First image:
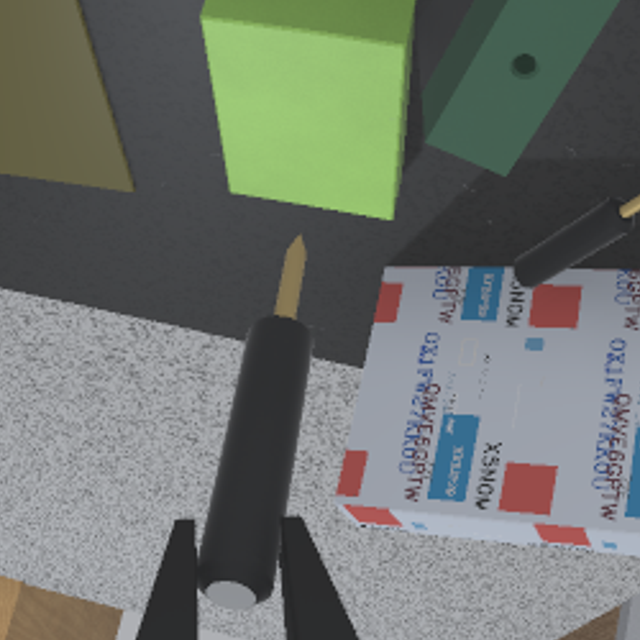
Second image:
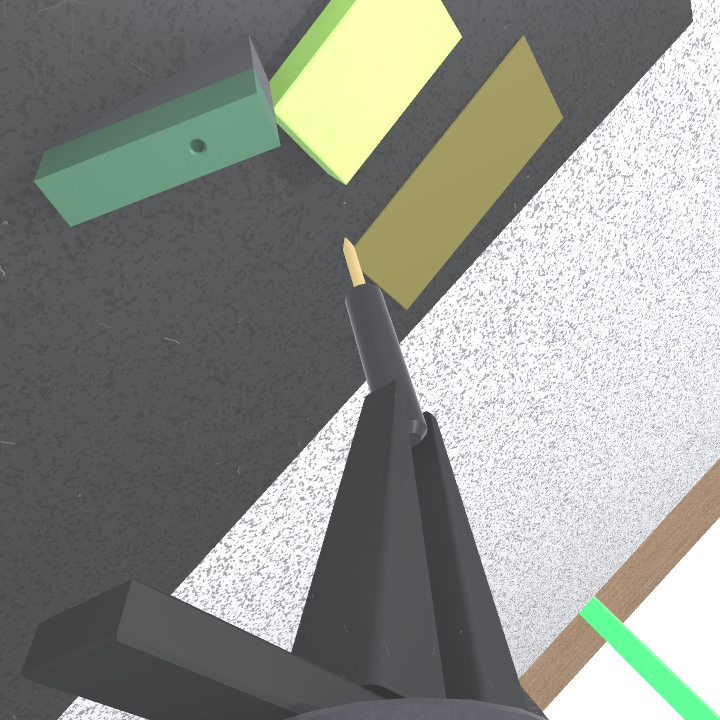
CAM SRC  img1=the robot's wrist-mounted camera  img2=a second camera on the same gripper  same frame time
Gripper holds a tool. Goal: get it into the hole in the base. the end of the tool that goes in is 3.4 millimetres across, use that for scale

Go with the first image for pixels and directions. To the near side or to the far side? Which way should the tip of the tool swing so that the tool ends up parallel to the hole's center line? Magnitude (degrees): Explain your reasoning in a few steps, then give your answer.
Tip at (299, 235)
50 mm back along its center line: (259, 449)
If it were straight, that would be at (278, 452)
The difference has a component of 3.0 px to the near side
At about 4.74 px/mm, that's 3.0 / 4.74 = 0.6 mm
Its back end leans asin(0.6 / 50) = 1° that way, so its tip points to the far side
Answer: Near side, 1°
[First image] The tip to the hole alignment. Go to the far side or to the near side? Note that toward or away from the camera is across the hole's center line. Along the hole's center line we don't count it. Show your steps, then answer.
The first image: tip at (299, 235), hole at (525, 66)
The second image: tip at (345, 238), hole at (197, 147)
Let g be the gap along the axis, d the offset away from the first image's camera, and s the offset to the right in the first image
s ≈ -42.2 mm
In the first image it looks 20.3 mm out along the axis: 0.49 g + 0.85 d + 0.18 s = 20.3
In the second image it looks 22.2 mm out along the axis: 0.45 g - 0.75 d - 0.48 s = 22.2
Solving: g = 30.1 mm, d = 15.5 mm
Answer: Near side
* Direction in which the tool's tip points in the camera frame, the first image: [0.19, -0.74, 0.65]
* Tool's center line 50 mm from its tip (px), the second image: (382, 359)
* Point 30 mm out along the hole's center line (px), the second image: (196, 199)
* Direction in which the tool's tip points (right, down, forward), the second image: [-0.21, -0.73, 0.65]
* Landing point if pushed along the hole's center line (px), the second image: (331, 187)
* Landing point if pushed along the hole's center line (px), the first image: (307, 144)
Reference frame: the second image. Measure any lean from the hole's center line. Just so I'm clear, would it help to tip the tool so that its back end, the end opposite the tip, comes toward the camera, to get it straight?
Yes
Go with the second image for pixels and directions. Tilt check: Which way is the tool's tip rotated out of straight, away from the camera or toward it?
The tip is rotated 3° toward the camera.
